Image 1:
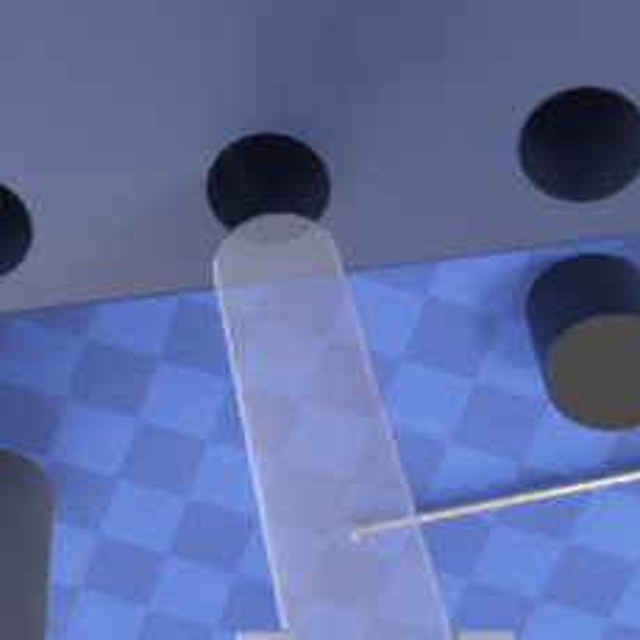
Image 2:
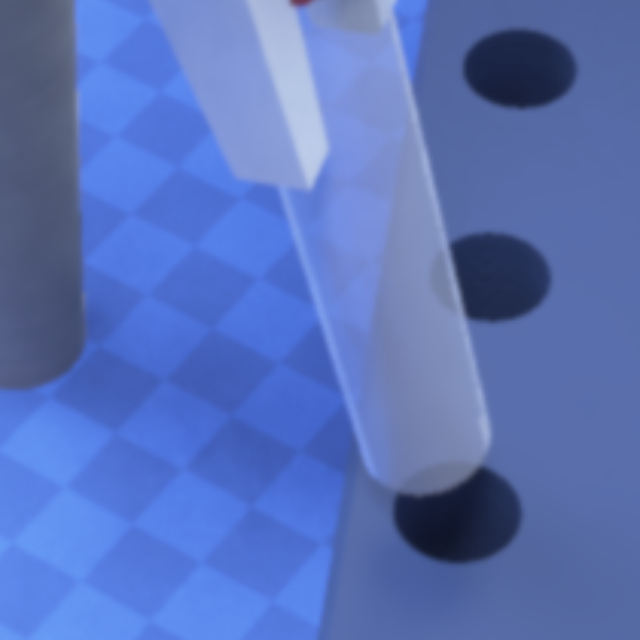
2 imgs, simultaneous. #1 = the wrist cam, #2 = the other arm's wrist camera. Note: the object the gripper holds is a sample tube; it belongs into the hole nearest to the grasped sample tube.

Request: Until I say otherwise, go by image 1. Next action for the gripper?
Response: Tilt the sample tube's tail end 7.3° left and 9.2° closer to the camera, pivoting on its tip. Move the sample tube 3.6 mm closer to the camera. Then slide it straight in.
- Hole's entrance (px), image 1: [268, 188]
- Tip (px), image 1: [274, 259]
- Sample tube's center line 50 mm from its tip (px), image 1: [359, 606]
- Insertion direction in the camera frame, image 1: [0.13, -0.38, 0.91]
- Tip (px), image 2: [427, 445]
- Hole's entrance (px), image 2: [457, 511]
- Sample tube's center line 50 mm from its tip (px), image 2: [339, 125]
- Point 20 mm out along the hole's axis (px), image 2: [464, 390]
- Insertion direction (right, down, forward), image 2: [0.01, 0.51, 0.86]
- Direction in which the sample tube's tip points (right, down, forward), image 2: [0.20, 0.43, 0.88]
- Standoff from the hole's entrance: 10.7 mm
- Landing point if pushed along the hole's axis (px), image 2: [424, 508]
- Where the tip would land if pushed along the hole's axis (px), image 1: [273, 216]
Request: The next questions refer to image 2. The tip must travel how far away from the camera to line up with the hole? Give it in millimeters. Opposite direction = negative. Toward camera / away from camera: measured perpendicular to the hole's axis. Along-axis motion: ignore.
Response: -0.3
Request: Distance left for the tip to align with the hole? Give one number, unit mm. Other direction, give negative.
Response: -3.6
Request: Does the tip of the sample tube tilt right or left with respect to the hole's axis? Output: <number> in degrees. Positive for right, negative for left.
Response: 10.4
